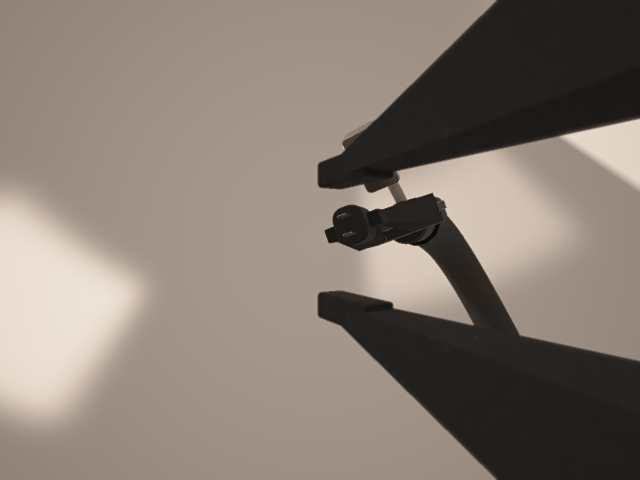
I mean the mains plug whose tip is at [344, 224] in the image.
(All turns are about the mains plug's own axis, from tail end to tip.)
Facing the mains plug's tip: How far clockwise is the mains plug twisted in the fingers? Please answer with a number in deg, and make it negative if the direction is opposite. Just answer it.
2.4
